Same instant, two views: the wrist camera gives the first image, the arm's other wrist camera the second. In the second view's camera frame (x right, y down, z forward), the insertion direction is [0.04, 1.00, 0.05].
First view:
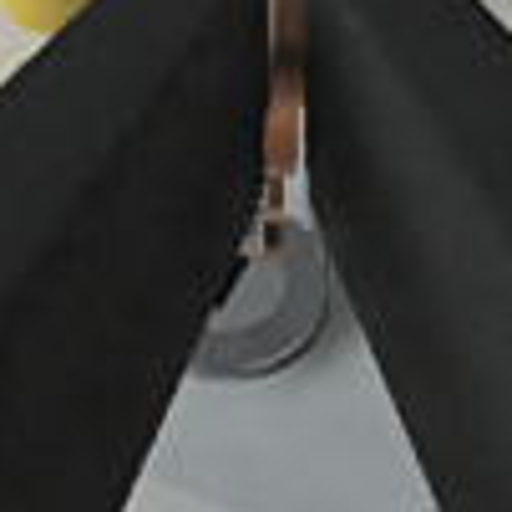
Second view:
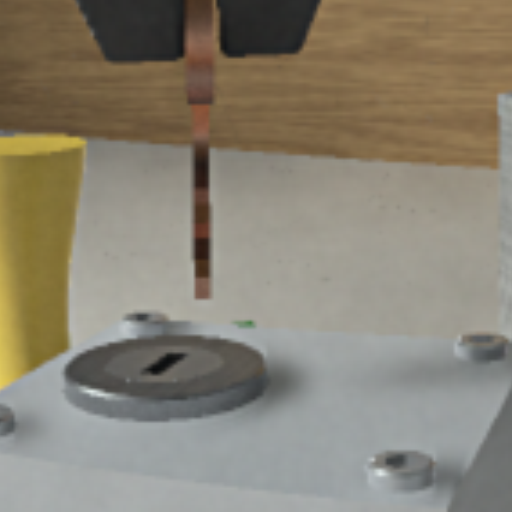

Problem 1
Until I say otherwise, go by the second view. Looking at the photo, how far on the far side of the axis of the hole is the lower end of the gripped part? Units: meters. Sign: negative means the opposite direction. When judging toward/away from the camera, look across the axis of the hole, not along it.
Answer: -0.002

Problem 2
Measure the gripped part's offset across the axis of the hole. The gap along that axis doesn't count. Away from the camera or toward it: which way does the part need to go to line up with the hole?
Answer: away

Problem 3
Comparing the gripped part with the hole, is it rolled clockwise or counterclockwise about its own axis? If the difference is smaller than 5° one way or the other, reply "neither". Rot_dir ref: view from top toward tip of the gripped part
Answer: Counterclockwise

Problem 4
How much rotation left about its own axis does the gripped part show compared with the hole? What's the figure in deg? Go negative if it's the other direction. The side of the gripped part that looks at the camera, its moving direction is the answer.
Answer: -24

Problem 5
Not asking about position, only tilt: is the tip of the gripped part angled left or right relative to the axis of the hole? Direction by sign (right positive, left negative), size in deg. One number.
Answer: -2

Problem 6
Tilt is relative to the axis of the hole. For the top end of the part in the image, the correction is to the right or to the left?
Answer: left
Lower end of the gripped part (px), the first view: x=269, y=252
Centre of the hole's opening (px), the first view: x=226, y=280
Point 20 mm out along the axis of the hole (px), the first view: x=225, y=167
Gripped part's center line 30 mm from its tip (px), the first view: x=283, y=65
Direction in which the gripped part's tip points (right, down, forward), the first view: [-0.06, 0.72, 0.69]
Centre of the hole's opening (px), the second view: x=164, y=363
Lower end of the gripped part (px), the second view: x=202, y=296
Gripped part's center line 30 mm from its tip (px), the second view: x=199, y=24
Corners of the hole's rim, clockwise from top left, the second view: x=139, y=373, x=169, y=352, x=188, y=354, x=159, y=375
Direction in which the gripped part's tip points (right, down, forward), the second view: [0.00, 1.00, 0.06]
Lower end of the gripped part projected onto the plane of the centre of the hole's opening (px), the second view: x=206, y=367
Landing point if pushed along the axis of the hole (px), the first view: x=268, y=296

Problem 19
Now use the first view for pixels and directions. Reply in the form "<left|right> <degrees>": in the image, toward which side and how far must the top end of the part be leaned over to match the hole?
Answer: left 2

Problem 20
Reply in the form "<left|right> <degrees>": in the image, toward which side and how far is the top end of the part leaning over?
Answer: right 2
